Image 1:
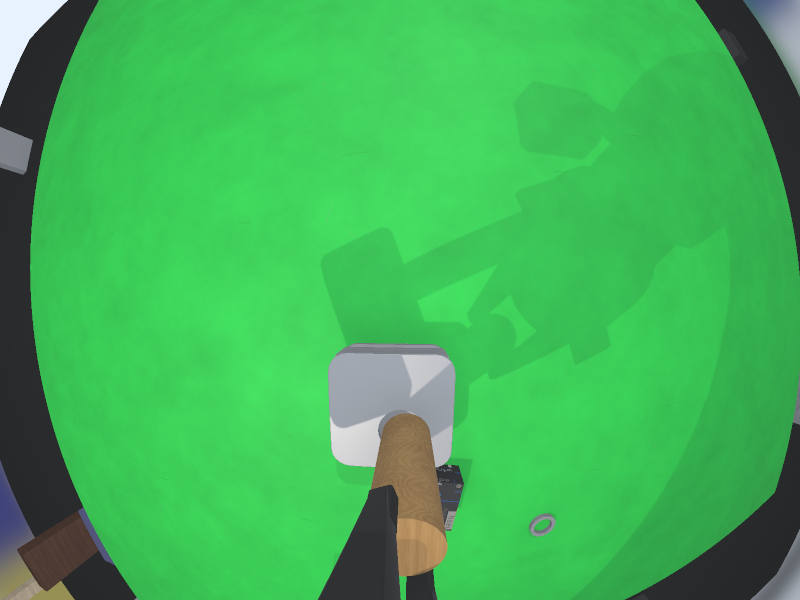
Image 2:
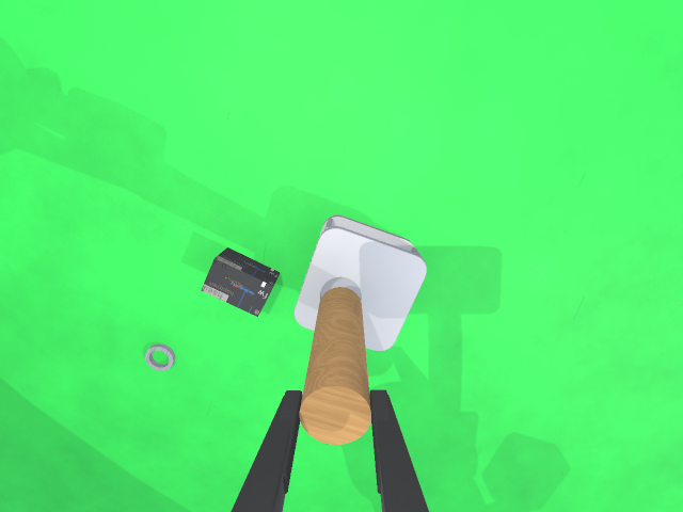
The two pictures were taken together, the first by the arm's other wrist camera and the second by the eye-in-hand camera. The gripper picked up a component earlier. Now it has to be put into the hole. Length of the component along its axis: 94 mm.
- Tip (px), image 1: [406, 435]
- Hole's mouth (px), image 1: [401, 431]
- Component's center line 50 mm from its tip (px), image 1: [405, 480]
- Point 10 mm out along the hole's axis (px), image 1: [400, 437]
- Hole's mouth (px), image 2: [340, 296]
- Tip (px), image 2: [340, 306]
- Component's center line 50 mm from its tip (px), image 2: [338, 350]
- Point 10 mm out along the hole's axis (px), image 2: [340, 302]
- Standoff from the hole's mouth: 9.1 mm
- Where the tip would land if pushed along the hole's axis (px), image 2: [340, 300]
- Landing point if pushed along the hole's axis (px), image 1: [406, 429]
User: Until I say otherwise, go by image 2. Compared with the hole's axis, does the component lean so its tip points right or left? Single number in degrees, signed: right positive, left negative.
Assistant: 0
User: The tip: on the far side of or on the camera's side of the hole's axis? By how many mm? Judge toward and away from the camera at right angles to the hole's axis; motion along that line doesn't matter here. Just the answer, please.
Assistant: Far side, 3.2 mm
